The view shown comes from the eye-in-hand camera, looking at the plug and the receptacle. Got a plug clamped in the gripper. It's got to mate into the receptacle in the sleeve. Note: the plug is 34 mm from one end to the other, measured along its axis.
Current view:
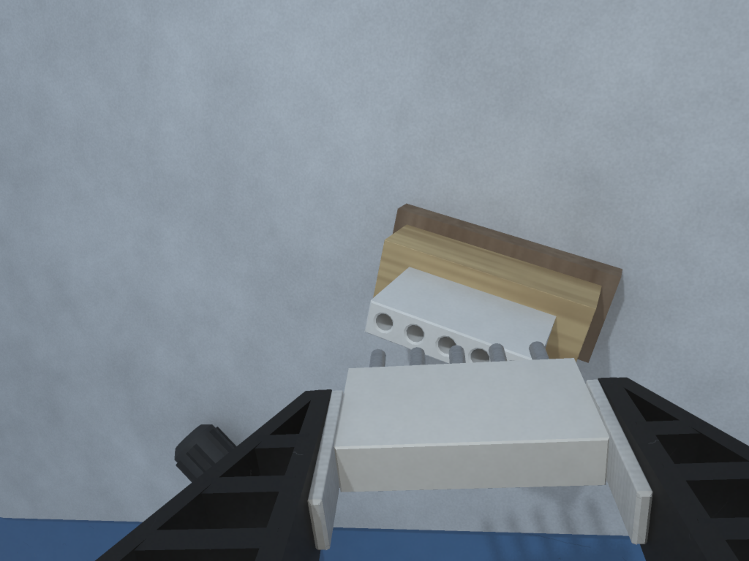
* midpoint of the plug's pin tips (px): (456, 351)
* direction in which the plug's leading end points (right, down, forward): [0.06, -0.40, 0.91]
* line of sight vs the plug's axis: 30.7°
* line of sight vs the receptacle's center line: 30.6°
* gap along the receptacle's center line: 14.0 mm
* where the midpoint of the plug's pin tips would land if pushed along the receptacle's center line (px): (474, 325)
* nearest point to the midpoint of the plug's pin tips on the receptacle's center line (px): (426, 373)
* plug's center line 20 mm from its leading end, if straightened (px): (424, 399)
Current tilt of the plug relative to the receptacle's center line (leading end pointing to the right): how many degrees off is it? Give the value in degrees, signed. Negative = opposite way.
-19.8
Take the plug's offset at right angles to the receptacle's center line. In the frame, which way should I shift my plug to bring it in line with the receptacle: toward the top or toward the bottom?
bottom
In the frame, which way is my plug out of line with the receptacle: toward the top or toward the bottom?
top
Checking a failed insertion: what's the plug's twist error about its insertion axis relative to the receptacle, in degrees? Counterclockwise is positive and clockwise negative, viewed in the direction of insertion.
15.5°
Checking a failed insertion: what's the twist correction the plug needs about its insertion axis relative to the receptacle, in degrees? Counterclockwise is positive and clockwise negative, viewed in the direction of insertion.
-15.5°
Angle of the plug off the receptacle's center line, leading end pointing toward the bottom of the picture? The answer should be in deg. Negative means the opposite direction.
-3.5
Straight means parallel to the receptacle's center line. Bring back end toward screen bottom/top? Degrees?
Toward screen top, 3.5°
